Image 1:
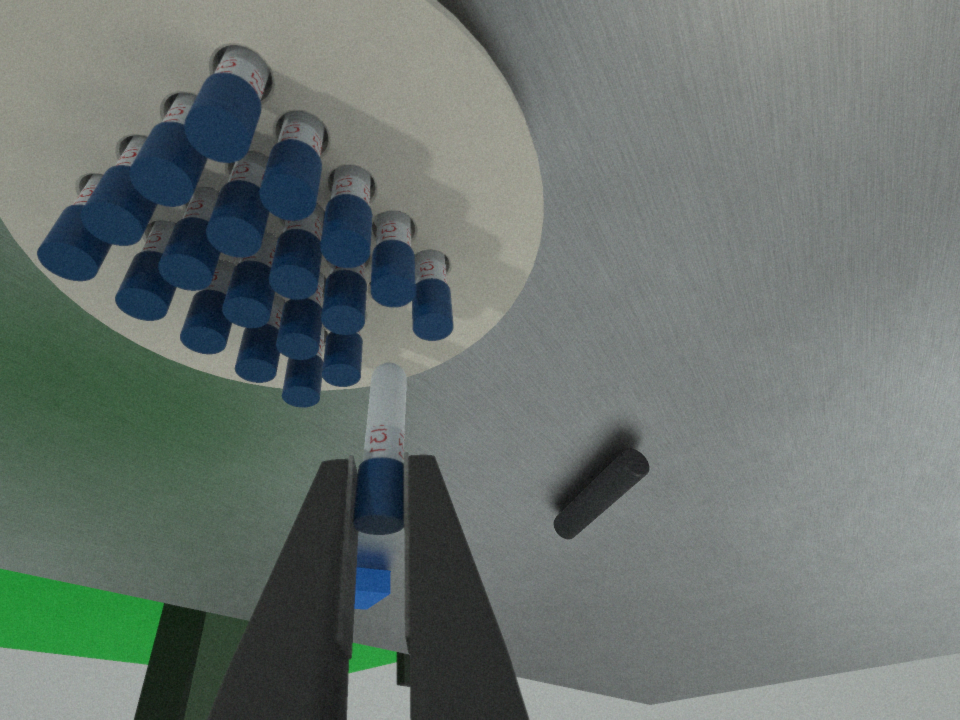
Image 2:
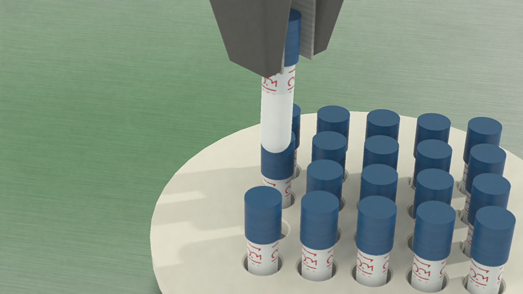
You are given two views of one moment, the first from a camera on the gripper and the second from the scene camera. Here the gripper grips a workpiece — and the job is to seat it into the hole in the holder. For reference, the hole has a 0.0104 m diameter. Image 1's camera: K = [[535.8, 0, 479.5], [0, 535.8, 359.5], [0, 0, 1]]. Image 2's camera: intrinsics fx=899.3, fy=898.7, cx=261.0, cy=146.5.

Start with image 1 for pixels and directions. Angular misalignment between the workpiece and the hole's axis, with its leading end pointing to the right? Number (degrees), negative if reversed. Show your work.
Leading end at (389, 366)
30 mm back along its center line: (381, 484)
If it were straight, that would be at (388, 484)
The difference has a component of 6.8 px to the left
At about 5.12 px/mm, that's 6.8 / 5.12 = 1.3 mm
Its rear end leans asin(1.3 / 30) = 2° that way, so its leading end points to the right
Answer: 2
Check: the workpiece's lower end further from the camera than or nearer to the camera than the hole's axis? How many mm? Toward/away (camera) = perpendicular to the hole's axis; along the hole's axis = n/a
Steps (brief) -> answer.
Image 1: leading end at (389, 366), hole at (386, 291)
Image 2: leading end at (274, 150), hole at (270, 228)
Let g be the gap along the axis, d the offset away from image 1's camera, and s the offset to the right in image 1
s ≈ 1.1 mm
In image 1 it looks 17.3 mm out along the axis: 0.69 g + 0.73 d = 17.3
In image 2 it looks 1.0 mm across the axis (right is positive): -0.66 d - 0.75 s = 1.0
Solving: g = 28.0 mm, d = -2.8 mm
Answer: nearer, 2.8 mm
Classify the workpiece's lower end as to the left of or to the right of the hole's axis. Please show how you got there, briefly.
Leading end at (389, 366), hole at (386, 291)
Gap along the axis ≈ 28.1 mm
Pushed straight in, it lands at (391, 284)
Its miss has a component of 4.2 px to the right
Scale that way ≈ 3.78 px/mm
Offset = 4.2 / 3.78 = 1.1 mm
Answer: right
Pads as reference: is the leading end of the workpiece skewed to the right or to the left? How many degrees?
right, 3 degrees
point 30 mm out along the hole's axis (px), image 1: (384, 380)
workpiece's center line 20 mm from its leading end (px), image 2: (278, 82)
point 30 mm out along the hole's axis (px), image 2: (271, 138)
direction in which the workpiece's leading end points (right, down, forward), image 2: [-0.03, 0.85, 0.52]
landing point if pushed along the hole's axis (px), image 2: (273, 234)
